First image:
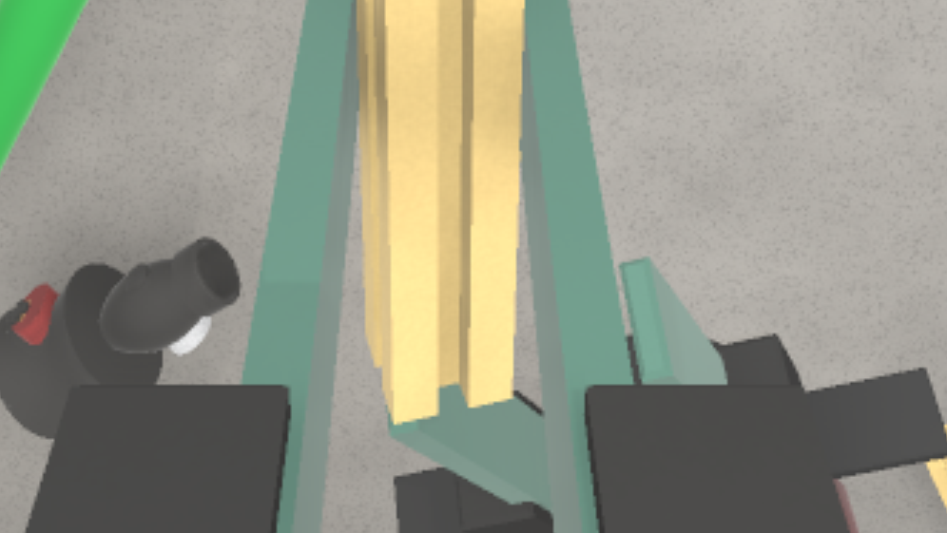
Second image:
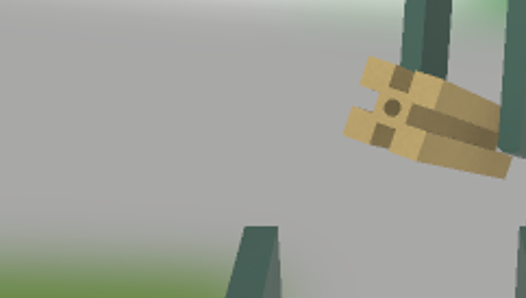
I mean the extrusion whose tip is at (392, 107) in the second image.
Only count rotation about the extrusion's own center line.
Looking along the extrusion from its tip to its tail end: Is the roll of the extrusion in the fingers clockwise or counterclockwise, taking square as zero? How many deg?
16 degrees clockwise
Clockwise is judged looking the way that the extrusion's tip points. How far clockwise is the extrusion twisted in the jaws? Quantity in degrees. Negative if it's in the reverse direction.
-16
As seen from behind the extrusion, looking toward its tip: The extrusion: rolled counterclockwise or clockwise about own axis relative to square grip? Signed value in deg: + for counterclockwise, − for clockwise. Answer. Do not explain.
16
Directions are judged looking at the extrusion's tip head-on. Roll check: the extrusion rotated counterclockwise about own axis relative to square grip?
No
